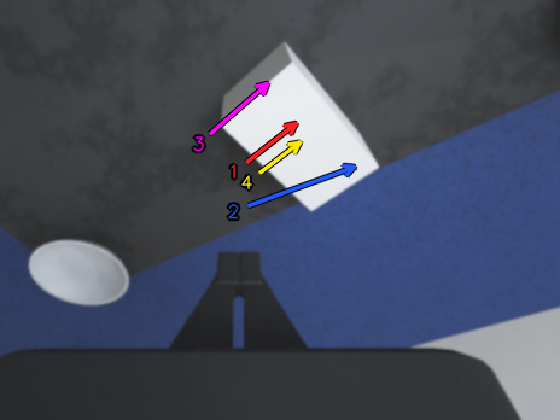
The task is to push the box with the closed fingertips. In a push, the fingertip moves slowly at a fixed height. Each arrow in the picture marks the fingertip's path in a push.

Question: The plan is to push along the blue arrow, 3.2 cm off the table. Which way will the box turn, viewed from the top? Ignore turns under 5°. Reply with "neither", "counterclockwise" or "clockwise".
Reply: counterclockwise
